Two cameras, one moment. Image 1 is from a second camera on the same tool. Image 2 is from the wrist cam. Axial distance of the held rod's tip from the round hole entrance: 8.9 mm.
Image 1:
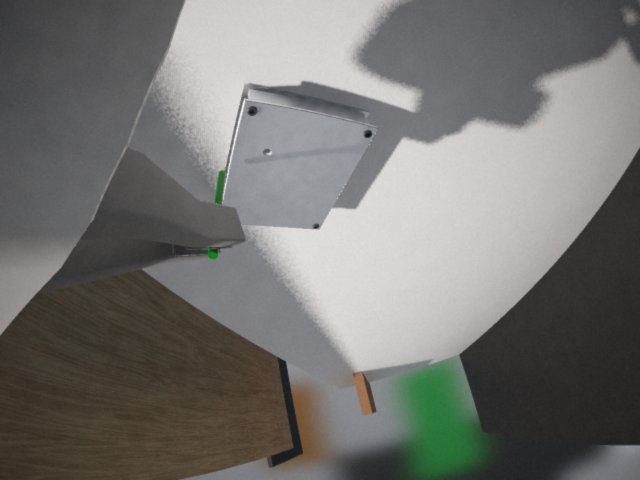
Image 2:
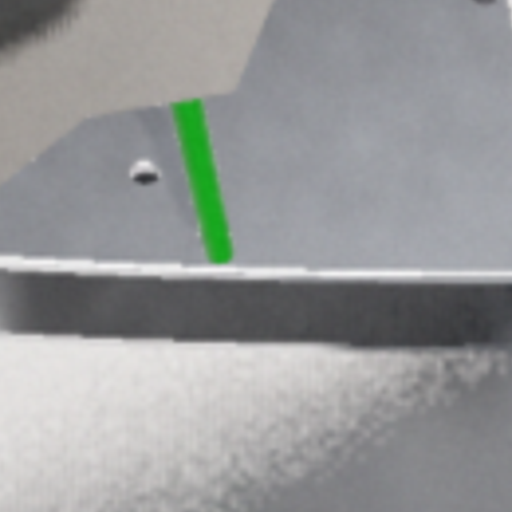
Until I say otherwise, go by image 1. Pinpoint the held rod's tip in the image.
(222,173)

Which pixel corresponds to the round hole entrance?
(267,152)

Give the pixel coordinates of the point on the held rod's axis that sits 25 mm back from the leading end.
(218,199)

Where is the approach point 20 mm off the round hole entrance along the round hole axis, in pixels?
(270,174)

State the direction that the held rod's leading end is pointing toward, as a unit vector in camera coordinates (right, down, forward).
[-0.17, -0.71, 0.69]

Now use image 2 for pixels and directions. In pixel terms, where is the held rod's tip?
(220,252)

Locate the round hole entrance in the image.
(145,173)

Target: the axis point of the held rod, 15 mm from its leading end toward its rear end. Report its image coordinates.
(204,186)

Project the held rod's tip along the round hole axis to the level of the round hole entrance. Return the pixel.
(219,291)

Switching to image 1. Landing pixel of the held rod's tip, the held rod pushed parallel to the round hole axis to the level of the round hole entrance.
(222,163)

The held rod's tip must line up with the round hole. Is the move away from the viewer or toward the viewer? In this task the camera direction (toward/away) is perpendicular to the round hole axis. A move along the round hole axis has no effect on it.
Toward

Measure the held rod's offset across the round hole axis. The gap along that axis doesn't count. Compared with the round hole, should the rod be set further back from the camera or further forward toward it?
Further forward

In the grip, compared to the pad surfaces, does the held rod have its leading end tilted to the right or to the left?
Left

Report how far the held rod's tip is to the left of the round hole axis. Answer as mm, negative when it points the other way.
27.6

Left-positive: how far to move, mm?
-27.6 mm

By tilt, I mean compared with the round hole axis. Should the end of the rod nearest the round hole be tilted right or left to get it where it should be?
left

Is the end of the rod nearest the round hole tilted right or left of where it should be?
right

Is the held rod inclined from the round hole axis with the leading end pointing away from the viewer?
Yes

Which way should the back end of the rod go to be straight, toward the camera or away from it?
Away from the camera, by 10°.
